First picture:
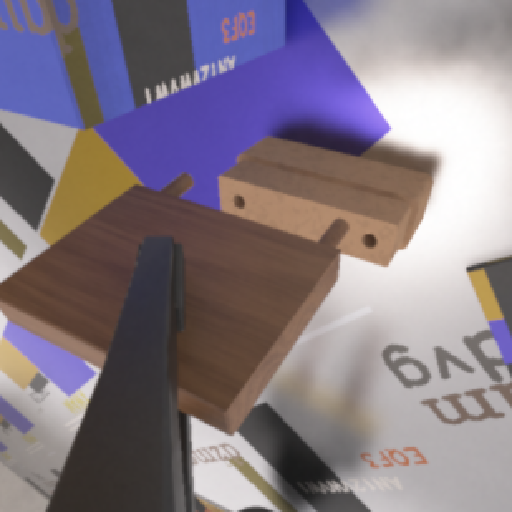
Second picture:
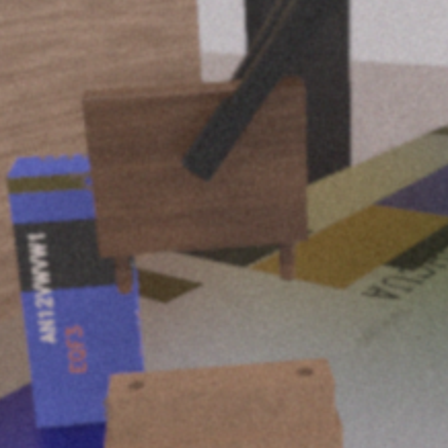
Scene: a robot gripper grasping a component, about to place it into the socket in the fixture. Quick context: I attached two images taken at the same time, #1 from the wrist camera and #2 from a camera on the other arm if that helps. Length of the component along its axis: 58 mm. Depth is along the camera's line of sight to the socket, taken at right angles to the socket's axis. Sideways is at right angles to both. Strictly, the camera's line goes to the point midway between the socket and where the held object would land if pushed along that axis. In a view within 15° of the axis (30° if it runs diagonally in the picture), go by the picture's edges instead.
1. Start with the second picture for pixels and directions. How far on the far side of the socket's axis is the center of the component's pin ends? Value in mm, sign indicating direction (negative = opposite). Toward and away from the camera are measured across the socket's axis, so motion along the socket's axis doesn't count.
16
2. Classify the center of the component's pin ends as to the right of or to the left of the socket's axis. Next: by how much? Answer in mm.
2 mm left
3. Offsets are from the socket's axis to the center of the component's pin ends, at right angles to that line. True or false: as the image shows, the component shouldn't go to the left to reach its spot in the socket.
True
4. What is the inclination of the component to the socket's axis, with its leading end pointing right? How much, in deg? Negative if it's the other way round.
0
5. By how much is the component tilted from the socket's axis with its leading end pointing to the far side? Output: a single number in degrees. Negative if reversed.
6
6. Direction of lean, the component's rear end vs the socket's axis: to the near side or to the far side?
near side
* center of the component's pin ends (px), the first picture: [260, 200]
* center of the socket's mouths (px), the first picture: [300, 220]
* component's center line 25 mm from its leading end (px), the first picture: [204, 255]
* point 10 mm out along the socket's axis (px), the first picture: [285, 235]
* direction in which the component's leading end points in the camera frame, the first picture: [0.48, -0.69, 0.55]
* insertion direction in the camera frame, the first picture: [0.47, -0.62, 0.62]
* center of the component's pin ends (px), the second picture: [207, 285]
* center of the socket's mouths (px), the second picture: [220, 378]
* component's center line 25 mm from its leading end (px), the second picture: [201, 204]
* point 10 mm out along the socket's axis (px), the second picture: [219, 345]
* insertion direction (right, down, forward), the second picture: [0.04, 0.95, 0.30]
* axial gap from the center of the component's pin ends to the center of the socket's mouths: 21 mm
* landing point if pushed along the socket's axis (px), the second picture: [211, 353]
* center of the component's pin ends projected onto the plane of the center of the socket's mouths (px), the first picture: [297, 169]
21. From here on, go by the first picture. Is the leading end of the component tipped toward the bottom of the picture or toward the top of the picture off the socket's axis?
up
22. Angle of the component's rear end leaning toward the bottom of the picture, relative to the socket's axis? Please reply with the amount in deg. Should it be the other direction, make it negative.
3
